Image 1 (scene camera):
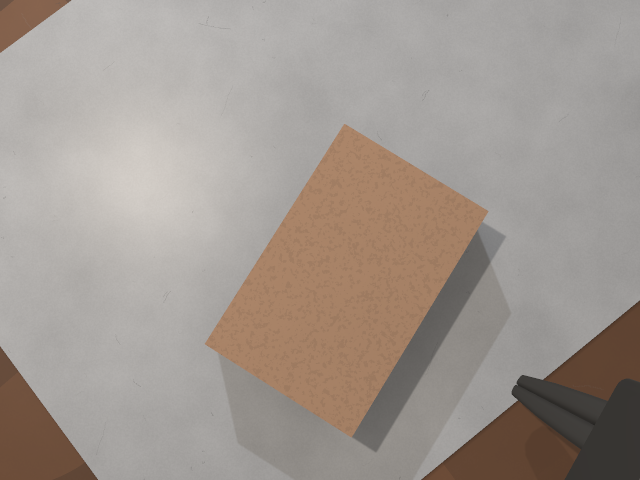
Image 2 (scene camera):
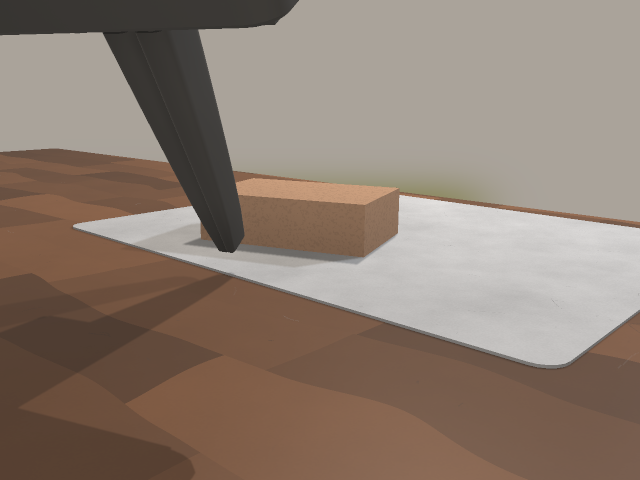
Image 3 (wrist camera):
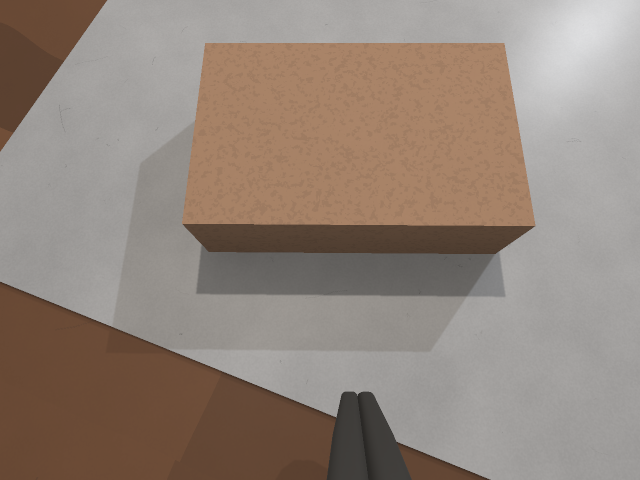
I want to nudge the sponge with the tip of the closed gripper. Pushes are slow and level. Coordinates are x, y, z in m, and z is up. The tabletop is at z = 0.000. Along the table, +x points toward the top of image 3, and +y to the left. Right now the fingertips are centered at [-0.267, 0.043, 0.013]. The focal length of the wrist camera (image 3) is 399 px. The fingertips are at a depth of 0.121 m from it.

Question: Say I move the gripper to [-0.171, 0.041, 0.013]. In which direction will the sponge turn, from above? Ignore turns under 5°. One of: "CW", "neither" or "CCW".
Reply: neither

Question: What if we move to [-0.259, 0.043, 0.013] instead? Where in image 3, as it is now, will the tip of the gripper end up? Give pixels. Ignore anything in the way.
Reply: [356, 384]
